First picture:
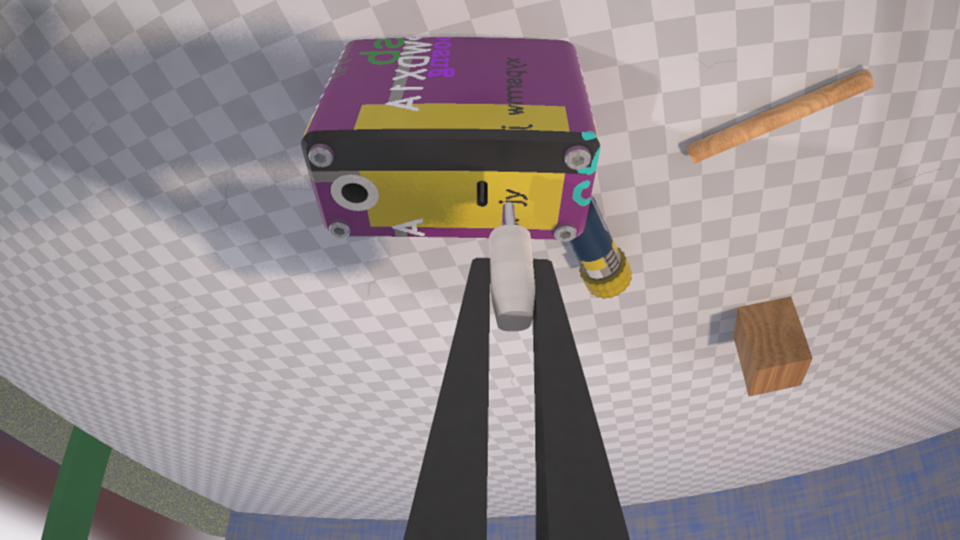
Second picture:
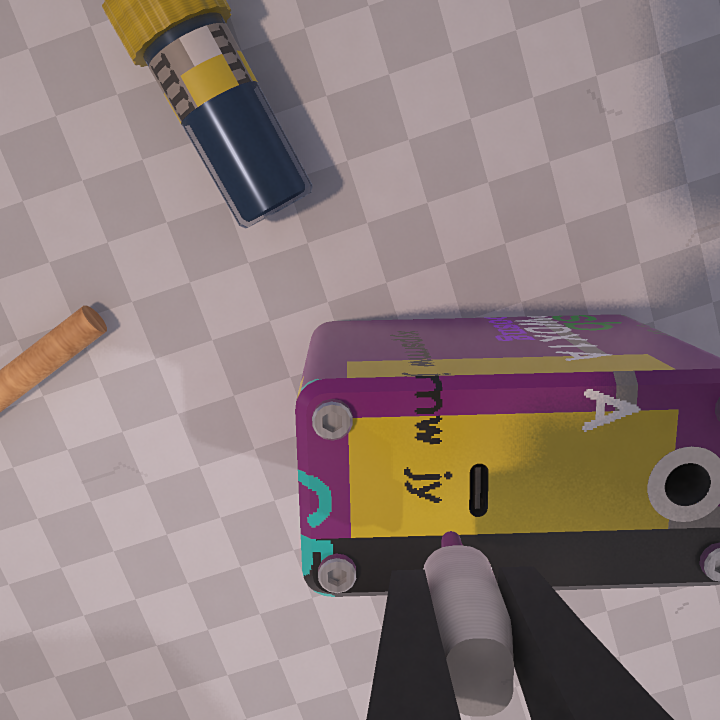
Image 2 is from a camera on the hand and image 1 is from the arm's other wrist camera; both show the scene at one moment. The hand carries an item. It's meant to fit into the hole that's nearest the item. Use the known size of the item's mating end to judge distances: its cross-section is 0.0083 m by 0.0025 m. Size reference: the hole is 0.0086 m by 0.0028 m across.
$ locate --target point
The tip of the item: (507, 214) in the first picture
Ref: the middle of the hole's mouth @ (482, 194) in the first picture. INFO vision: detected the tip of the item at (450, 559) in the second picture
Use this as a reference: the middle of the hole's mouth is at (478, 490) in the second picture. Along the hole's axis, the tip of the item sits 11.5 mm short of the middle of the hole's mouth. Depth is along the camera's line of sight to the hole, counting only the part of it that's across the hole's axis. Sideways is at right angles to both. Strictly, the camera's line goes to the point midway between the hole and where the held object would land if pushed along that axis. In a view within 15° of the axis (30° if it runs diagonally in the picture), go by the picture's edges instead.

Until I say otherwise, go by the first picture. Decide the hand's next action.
Tilt the item's back end 2.4° to the left and 5.0° nearer to the camera, pivoting on its leading end. Move the item 5.9 mm to the left and 4.6 mm further from the camera. Then push it straight in.
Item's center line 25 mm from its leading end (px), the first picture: (514, 313)
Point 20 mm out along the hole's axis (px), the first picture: (480, 256)
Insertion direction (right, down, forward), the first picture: [0.02, -0.77, 0.64]
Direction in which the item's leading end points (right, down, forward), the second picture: [0.02, -0.15, 0.99]
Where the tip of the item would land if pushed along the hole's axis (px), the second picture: (439, 520)
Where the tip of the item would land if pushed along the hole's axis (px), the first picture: (507, 179)
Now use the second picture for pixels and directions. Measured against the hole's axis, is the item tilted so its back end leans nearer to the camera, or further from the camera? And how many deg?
Nearer, 5.5°
